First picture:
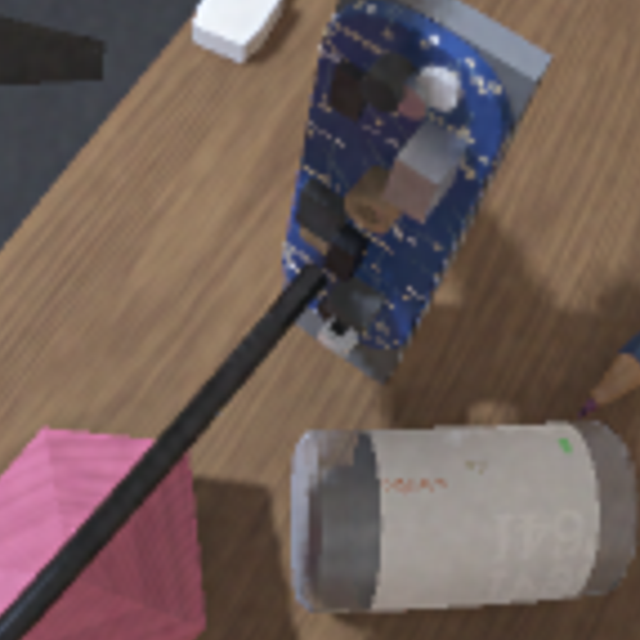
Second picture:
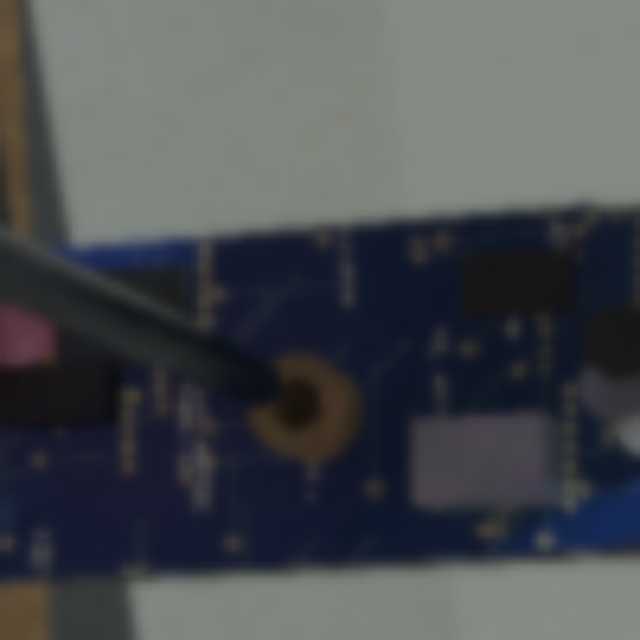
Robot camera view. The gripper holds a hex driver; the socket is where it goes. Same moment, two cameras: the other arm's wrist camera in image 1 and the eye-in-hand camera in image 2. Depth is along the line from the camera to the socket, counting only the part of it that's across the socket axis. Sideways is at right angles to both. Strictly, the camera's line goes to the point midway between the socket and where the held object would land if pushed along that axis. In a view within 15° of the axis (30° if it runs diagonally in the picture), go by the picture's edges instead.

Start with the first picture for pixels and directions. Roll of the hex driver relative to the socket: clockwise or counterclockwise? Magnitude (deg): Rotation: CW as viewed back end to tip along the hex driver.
Unclear from this view: somewhere between 26 deg clockwise and 4 deg counterclockwise. I'd look again from closer, or from another side.
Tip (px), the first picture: (317, 271)
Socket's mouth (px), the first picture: (366, 214)
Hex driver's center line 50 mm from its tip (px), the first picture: (80, 550)
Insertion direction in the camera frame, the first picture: [0.63, -0.67, 0.39]
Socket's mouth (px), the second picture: (296, 404)
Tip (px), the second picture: (259, 384)
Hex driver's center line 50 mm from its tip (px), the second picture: (65, 294)
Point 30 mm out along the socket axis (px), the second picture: (196, 359)
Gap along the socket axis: 12.0 mm
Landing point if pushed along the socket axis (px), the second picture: (297, 401)
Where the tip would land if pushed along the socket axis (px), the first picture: (365, 213)
